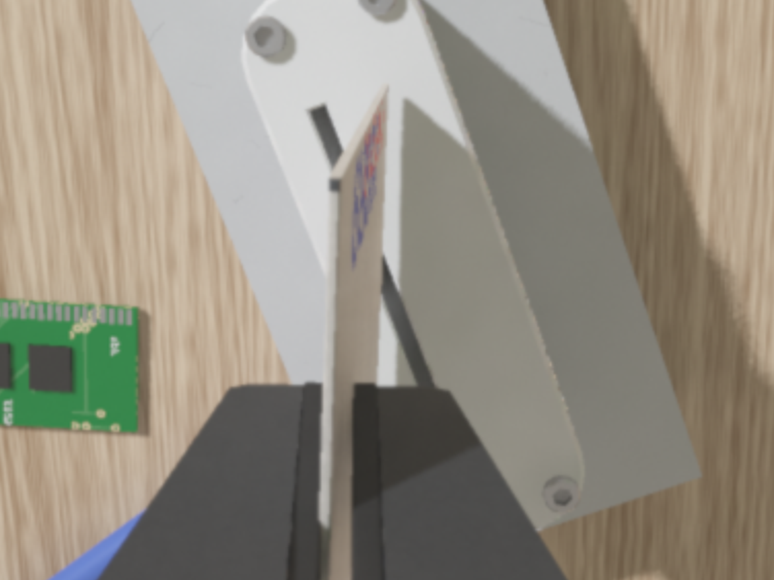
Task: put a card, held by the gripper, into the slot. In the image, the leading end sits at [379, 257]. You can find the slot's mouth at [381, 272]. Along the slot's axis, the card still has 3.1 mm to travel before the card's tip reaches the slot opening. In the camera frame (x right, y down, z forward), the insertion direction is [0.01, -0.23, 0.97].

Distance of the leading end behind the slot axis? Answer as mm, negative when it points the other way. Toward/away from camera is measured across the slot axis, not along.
-3.2

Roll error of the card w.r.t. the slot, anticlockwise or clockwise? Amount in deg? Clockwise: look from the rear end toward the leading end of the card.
23° clockwise

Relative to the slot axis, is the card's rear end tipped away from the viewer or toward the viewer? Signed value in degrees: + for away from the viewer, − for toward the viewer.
-1

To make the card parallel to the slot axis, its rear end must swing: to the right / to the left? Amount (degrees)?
1° right
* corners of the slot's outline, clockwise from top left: [308, 111], [325, 104], [449, 423], [433, 428]
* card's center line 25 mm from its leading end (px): [370, 302]
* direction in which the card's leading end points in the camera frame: [0.02, -0.21, 0.98]
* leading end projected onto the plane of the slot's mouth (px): [380, 252]
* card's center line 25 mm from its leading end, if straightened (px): [373, 305]
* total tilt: 1°
